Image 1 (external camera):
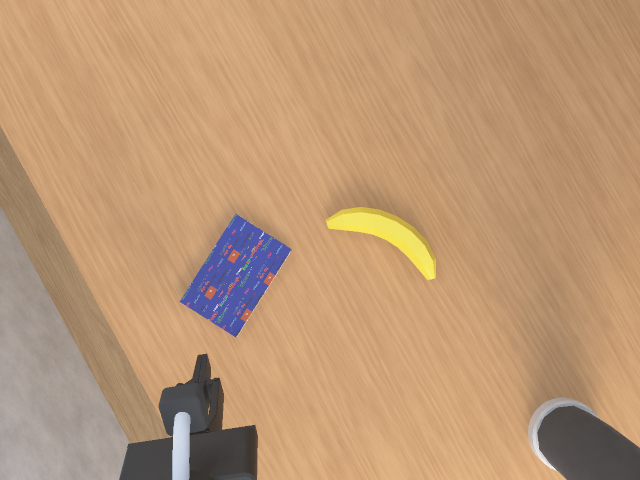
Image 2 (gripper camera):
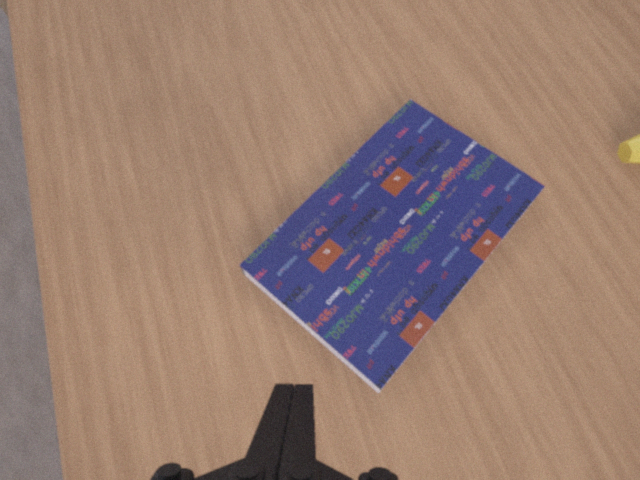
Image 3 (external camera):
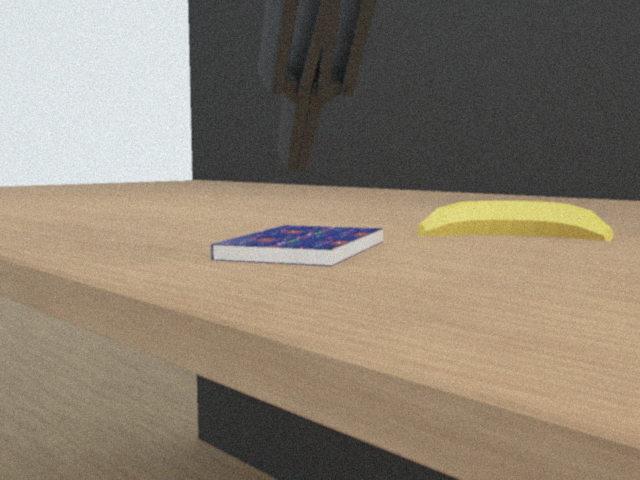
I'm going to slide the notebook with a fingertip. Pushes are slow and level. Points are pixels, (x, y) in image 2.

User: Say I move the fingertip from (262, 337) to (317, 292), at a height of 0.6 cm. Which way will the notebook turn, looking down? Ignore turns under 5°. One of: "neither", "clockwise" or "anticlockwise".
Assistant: neither
